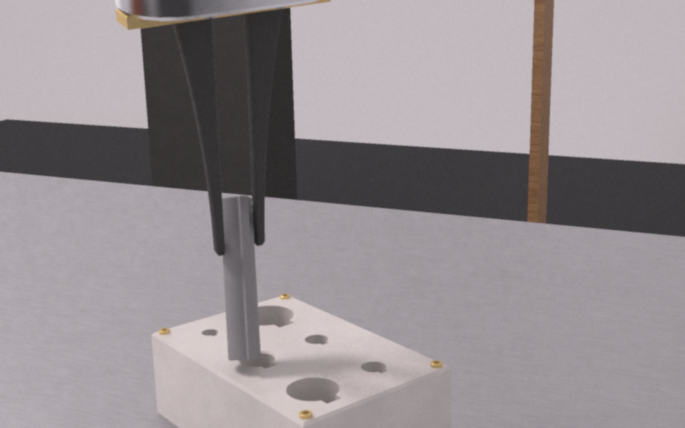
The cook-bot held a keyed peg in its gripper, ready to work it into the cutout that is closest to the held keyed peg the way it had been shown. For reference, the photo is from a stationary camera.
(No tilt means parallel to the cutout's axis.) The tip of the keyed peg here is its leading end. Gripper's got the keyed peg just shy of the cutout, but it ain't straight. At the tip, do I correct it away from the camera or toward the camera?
Away

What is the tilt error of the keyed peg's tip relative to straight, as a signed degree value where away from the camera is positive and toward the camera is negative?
-22°

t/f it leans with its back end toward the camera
false

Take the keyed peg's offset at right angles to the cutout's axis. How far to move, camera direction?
11.0 mm away from the camera.

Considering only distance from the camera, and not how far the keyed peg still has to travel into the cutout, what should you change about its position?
Move it farther from the camera

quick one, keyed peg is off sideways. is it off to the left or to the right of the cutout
to the left

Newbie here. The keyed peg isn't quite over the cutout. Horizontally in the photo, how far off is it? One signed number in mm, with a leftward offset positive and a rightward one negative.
+6.7 mm

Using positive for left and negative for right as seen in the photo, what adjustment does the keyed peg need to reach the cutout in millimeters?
-6.7 mm
